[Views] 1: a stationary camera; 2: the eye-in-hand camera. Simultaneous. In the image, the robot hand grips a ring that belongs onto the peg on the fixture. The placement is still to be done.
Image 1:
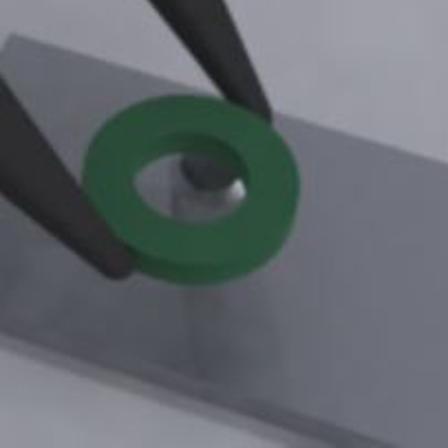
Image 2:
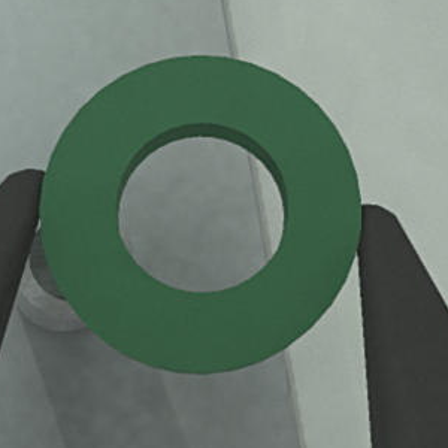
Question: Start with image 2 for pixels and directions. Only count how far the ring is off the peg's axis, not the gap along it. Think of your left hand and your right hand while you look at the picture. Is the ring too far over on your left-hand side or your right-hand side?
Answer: It's too far over on the right-hand side.
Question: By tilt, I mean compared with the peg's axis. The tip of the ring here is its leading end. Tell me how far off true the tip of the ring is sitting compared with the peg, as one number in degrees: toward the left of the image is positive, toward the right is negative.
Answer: -9°
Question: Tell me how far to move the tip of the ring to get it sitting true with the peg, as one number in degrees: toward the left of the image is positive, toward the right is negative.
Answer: 9°
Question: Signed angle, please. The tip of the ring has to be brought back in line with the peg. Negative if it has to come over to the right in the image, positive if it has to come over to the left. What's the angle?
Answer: 9°
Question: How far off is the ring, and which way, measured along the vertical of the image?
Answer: 3.7 mm toward the top
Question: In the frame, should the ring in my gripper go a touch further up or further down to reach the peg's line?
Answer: down
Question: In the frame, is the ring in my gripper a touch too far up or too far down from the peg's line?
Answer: up
